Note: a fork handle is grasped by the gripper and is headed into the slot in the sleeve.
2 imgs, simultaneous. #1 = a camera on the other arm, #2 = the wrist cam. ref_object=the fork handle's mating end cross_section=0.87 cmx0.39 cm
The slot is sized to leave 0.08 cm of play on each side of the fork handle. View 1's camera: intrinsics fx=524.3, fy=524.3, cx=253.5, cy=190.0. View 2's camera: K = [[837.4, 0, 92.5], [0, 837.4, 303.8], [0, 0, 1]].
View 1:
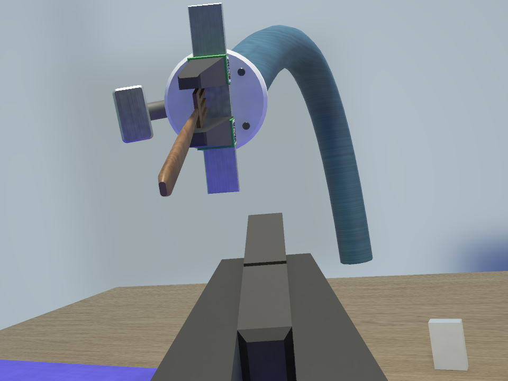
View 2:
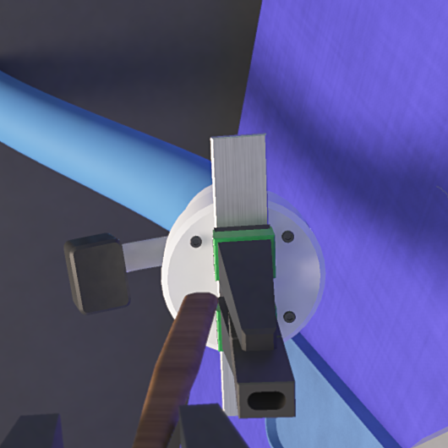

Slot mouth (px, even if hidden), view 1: (267, 236)
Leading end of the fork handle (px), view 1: (162, 189)
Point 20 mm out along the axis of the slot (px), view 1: (267, 215)
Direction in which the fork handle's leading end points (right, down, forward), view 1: [-0.01, 0.39, -0.92]
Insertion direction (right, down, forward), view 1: [-0.02, 0.29, -0.96]
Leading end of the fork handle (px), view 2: (202, 296)
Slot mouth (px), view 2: (266, 400)
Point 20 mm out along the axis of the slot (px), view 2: (273, 433)
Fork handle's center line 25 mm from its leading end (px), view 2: (191, 327)
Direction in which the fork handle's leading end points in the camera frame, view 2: [0.22, -0.29, 0.93]
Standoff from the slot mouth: 8.3 mm
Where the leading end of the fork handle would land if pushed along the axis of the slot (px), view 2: (202, 287)
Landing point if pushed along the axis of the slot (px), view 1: (157, 196)
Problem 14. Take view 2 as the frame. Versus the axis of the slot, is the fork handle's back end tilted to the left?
Yes
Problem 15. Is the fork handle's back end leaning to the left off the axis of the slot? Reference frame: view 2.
Yes
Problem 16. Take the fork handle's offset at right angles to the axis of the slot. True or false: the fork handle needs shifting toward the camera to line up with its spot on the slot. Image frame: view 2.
False
